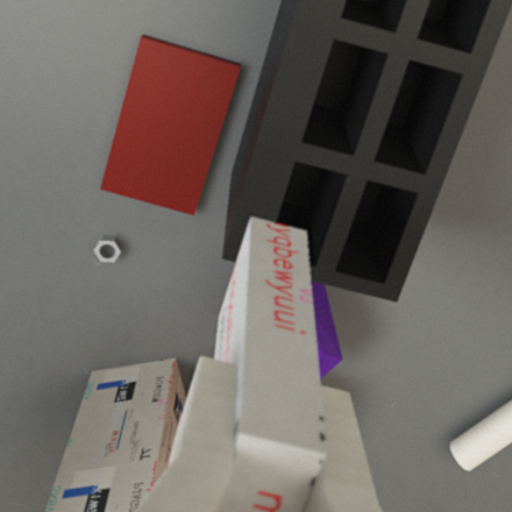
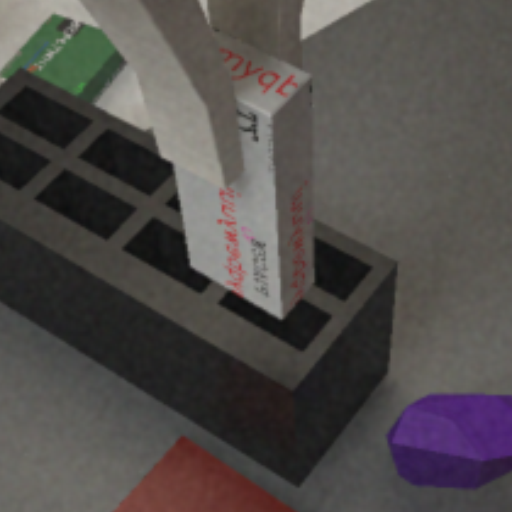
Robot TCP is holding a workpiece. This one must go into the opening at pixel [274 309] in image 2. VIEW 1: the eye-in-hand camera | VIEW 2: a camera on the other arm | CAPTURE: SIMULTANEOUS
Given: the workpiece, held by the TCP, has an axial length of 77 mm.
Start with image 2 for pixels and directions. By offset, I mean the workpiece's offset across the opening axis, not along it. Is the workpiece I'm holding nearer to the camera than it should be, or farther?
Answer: It's nearer than it should be.
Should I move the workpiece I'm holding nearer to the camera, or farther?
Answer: I should move it farther.
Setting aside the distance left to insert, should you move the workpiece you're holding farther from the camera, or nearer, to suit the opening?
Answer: Farther
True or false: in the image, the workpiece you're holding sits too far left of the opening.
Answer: True
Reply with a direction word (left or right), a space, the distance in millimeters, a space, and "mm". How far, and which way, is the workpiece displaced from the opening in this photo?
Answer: left 6 mm
